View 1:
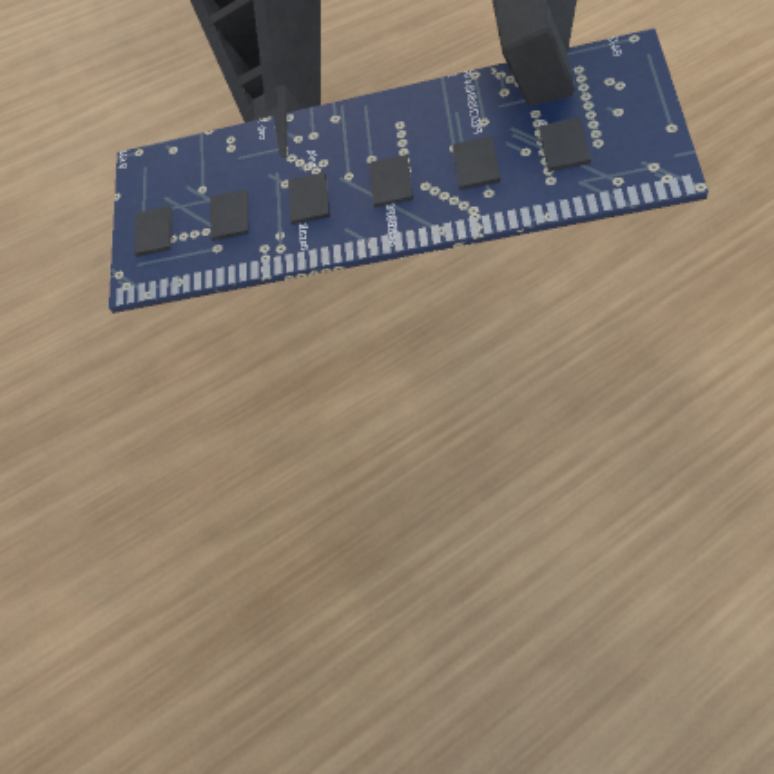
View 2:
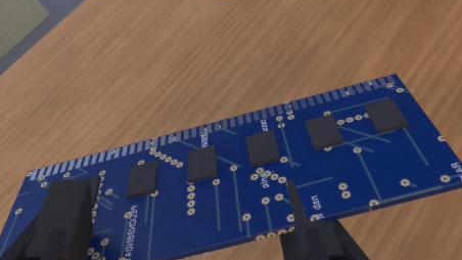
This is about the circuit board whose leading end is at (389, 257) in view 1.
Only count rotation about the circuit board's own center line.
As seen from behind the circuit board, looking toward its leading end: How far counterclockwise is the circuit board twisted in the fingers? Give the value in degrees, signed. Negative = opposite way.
+18
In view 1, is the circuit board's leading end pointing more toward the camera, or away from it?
Toward
